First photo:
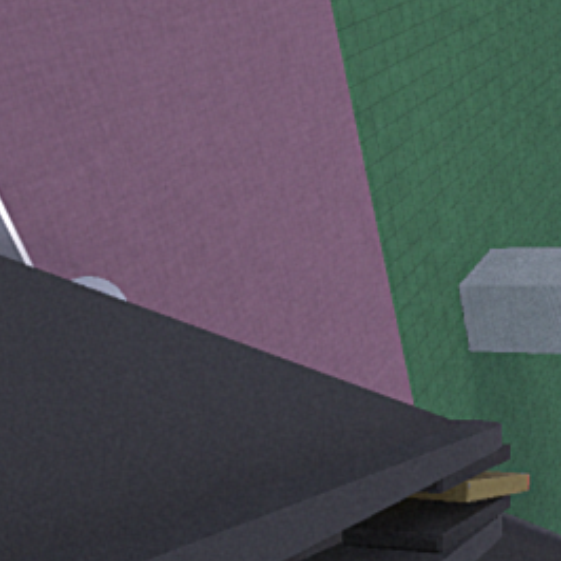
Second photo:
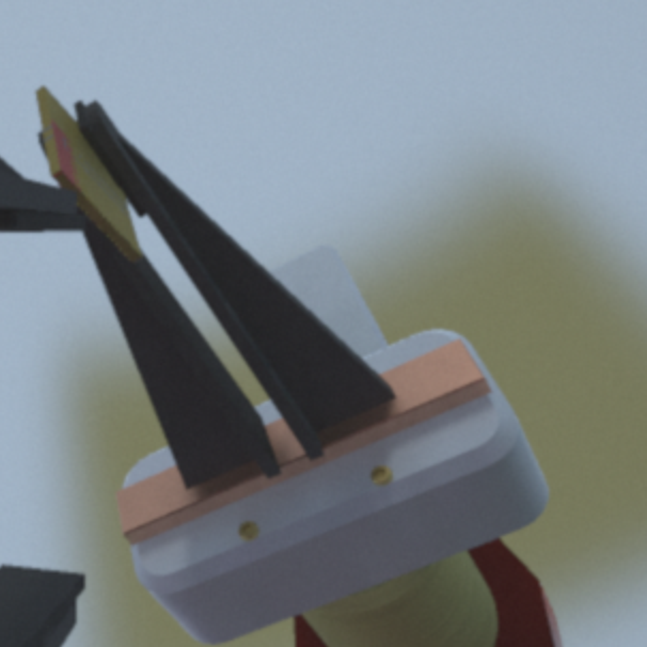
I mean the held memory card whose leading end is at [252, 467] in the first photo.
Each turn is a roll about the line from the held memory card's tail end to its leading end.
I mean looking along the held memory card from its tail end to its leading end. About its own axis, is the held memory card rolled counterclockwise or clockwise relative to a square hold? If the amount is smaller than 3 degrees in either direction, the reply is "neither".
clockwise
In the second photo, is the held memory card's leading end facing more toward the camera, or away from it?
toward
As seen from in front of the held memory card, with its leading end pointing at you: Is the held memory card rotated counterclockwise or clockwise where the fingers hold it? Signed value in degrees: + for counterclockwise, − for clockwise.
6.8
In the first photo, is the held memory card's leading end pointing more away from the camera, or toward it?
away
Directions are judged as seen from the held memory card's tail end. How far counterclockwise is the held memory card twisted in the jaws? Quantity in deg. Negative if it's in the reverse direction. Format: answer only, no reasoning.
-6.8
